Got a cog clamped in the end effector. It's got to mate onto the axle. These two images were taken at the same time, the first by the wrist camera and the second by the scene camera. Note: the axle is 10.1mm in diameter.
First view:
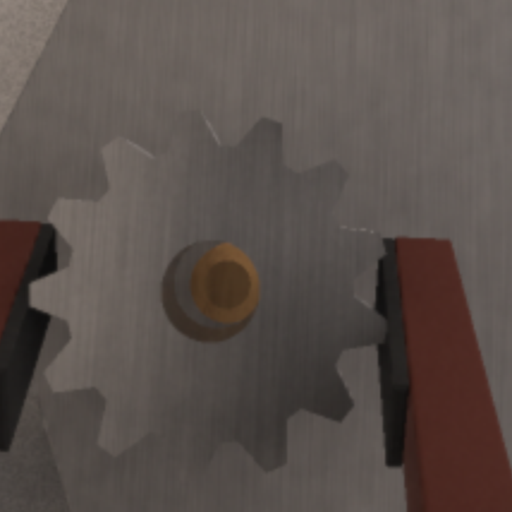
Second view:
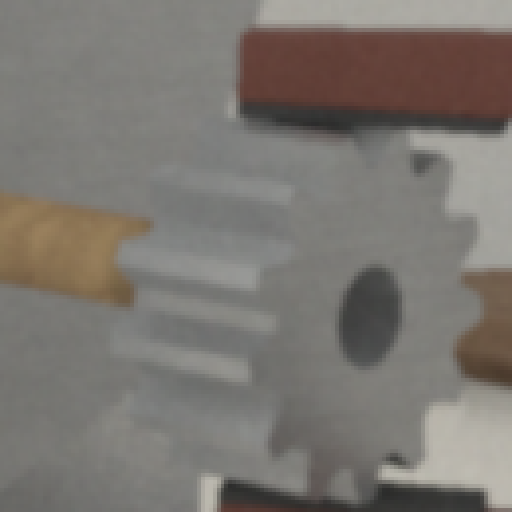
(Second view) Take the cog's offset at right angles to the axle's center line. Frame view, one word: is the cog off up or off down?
down
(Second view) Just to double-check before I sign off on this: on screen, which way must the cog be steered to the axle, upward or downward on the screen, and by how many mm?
Upward, 0.9 mm
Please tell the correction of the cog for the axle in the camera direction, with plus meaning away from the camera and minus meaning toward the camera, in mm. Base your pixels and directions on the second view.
+0.7 mm
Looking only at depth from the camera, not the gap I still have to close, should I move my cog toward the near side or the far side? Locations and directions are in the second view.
Toward the far side.
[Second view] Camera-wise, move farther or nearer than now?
Farther
